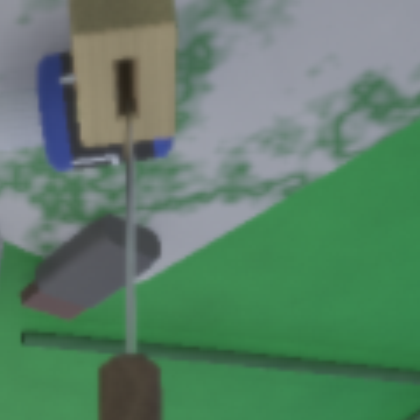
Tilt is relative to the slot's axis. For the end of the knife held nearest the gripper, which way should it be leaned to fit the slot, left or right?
right
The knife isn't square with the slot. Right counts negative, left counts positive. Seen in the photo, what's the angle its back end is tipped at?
5°
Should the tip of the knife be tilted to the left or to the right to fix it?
The tip should be tilted to the left.
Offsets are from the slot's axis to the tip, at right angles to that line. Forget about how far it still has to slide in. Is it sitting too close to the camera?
No
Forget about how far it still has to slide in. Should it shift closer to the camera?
Yes
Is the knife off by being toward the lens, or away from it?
Away from the lens, 5 mm.
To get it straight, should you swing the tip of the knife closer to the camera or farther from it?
farther
